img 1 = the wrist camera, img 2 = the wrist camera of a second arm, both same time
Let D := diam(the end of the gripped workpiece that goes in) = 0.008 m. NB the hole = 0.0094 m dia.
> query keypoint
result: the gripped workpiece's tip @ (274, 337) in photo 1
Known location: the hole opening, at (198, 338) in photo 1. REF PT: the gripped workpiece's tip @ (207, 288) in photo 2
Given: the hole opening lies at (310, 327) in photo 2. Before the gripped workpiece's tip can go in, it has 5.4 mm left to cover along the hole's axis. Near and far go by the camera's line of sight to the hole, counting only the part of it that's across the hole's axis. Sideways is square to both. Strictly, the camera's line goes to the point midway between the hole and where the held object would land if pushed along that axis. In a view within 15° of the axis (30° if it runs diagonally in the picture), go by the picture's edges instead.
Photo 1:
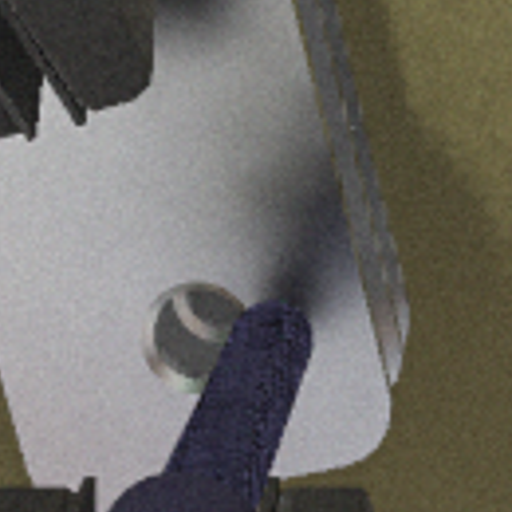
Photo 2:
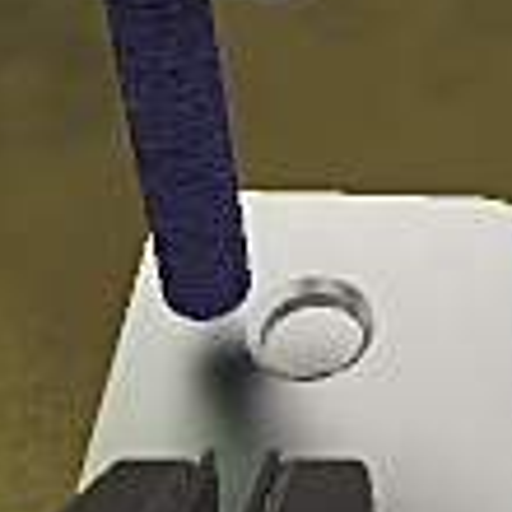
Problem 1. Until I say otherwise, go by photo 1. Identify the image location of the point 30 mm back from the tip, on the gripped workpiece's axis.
(211, 487)

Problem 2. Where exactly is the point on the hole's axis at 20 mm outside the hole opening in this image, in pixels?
(154, 413)

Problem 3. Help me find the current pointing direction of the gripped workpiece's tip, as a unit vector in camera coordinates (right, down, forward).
[0.06, -0.23, 0.97]

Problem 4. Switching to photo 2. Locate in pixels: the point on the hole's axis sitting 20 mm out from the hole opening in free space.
(282, 180)

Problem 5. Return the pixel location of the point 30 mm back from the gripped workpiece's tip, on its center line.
(162, 29)

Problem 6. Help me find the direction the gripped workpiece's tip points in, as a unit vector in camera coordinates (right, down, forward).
[-0.01, 0.76, 0.65]

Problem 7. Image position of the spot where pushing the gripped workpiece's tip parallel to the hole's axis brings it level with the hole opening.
(216, 325)

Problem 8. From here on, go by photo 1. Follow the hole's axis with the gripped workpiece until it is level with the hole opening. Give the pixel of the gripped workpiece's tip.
(282, 319)

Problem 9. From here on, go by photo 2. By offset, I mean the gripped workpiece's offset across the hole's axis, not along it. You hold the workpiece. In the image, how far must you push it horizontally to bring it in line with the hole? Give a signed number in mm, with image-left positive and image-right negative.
-8.1 mm

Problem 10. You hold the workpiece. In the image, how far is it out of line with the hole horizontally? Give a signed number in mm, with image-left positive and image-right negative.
+8.1 mm

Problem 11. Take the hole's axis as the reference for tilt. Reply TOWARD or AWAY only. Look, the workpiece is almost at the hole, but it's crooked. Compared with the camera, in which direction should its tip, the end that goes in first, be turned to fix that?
AWAY

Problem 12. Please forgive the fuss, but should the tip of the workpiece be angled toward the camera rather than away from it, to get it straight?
No

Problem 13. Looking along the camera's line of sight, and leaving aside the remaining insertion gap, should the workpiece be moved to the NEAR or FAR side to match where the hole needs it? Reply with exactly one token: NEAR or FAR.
NEAR

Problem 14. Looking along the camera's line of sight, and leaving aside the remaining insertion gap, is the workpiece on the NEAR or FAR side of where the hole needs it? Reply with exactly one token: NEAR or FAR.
FAR

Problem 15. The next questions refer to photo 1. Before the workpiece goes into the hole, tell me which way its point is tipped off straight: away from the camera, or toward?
Toward

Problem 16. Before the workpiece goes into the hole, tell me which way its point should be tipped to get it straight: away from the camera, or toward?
Away
